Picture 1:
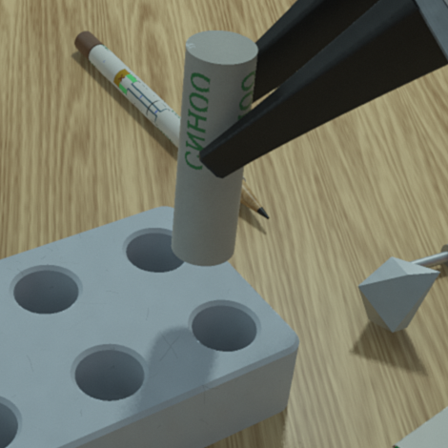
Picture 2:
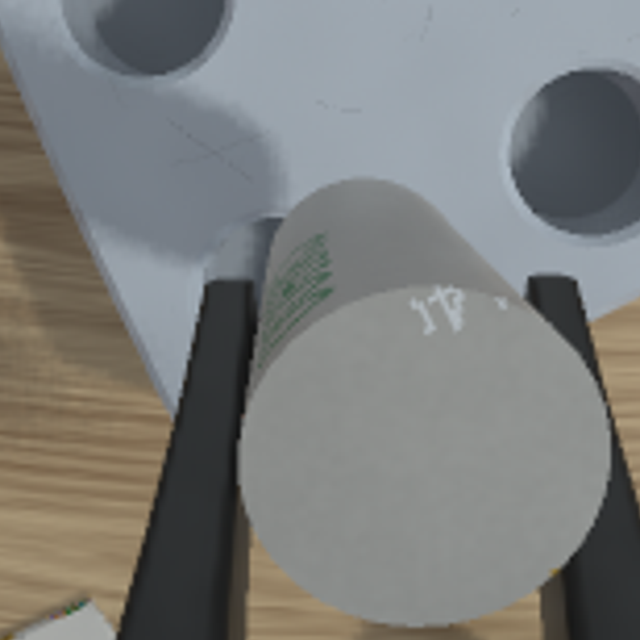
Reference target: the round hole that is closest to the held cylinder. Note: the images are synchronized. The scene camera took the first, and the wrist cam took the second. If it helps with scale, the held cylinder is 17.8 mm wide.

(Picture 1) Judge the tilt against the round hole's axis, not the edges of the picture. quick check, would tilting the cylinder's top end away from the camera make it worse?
yes
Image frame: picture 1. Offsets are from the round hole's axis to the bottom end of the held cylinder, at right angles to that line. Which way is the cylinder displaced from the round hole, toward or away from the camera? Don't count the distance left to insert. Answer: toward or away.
away
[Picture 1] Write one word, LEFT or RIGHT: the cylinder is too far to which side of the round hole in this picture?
LEFT
